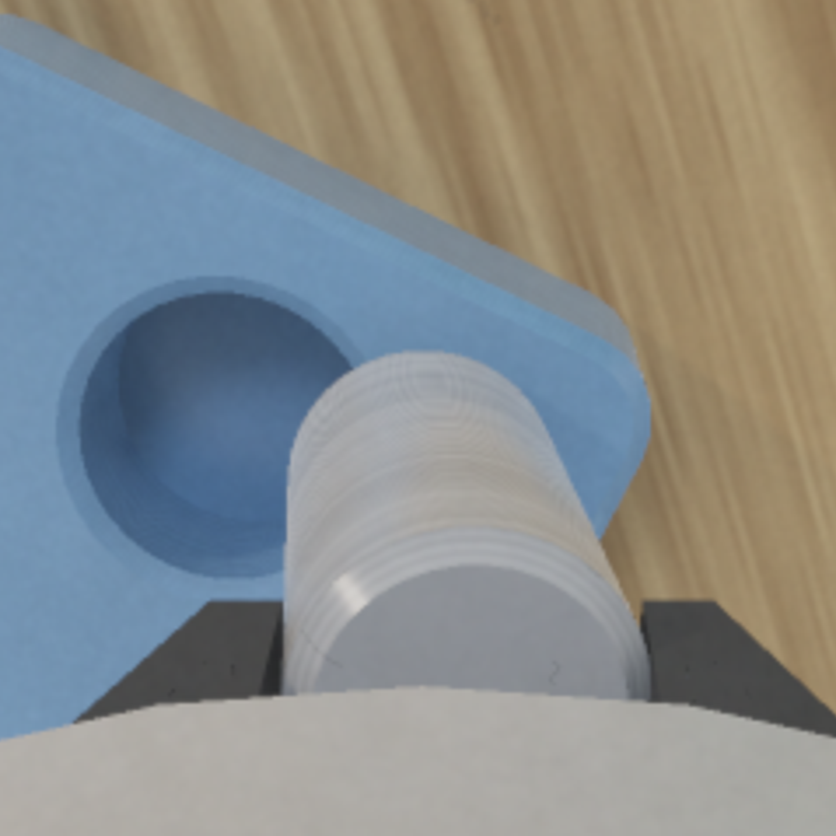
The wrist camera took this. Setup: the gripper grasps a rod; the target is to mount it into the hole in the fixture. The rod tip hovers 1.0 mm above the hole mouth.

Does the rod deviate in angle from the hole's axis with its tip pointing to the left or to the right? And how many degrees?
left, 5°
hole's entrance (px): (224, 444)
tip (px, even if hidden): (421, 477)
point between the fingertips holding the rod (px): (462, 628)
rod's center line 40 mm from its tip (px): (459, 659)
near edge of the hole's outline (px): (267, 304)
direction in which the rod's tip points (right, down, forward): [-0.09, -0.37, 0.93]
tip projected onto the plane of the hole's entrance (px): (422, 474)
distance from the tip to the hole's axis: 16 mm
